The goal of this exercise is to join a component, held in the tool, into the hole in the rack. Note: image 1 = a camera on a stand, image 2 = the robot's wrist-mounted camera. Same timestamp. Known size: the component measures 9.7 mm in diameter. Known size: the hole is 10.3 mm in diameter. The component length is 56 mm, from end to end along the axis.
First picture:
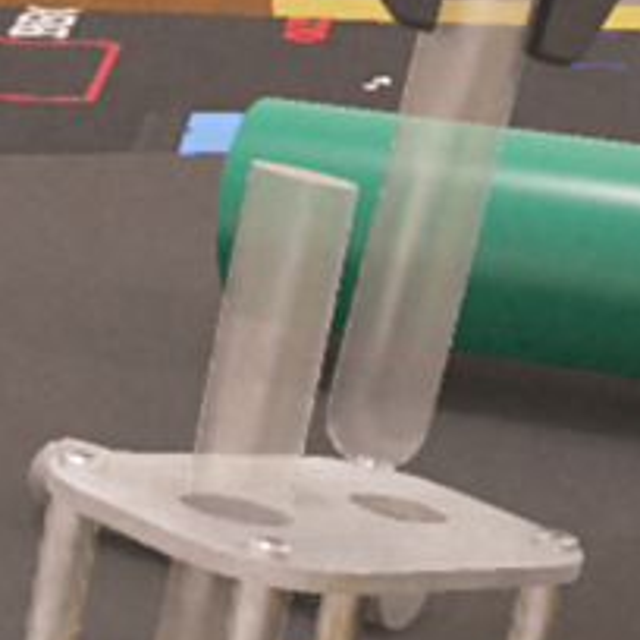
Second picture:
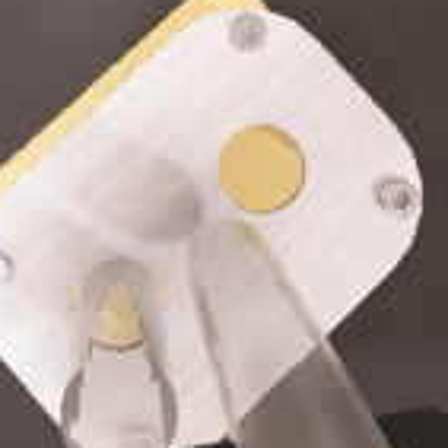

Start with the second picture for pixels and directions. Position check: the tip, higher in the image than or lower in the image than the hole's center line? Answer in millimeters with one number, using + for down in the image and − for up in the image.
8.1
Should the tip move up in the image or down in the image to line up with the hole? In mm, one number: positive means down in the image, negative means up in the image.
-8.1
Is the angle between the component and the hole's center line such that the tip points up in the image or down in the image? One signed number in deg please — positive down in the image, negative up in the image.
-4.6
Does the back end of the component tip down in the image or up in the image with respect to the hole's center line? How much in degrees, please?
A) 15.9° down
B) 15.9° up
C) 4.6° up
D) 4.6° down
D
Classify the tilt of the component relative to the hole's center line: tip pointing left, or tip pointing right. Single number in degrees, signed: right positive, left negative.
-1.3
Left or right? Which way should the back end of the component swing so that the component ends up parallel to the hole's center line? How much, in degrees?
Left, 1.3°
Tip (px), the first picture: (365, 464)
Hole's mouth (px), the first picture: (398, 508)
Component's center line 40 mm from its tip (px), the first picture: (471, 46)
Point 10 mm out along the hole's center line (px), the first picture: (420, 410)
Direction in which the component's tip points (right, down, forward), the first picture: [-0.27, 0.90, 0.34]
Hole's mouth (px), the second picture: (262, 168)
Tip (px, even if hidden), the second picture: (224, 252)
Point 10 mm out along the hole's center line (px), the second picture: (276, 182)
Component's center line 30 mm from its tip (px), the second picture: (275, 373)
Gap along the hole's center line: 5.2 mm
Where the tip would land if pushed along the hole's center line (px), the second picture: (219, 241)
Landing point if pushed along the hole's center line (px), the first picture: (354, 517)
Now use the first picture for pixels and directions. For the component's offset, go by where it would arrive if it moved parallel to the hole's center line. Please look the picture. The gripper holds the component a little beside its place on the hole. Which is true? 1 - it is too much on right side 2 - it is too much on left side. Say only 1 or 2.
2
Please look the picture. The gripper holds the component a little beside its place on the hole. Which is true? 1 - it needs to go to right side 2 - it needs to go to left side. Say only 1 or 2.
1
